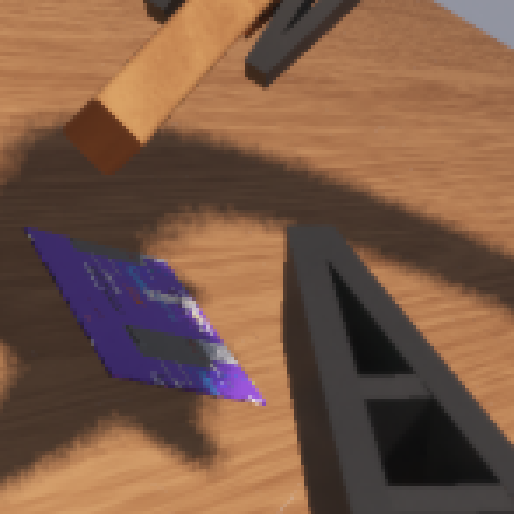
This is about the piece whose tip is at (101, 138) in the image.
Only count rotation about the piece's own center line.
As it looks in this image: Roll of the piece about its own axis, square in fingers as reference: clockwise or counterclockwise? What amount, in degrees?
Clockwise, 17°

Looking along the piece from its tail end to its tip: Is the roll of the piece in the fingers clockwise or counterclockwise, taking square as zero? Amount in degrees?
Counterclockwise, 17°

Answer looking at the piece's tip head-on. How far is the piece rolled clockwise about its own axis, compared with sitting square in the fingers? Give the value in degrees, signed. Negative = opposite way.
17
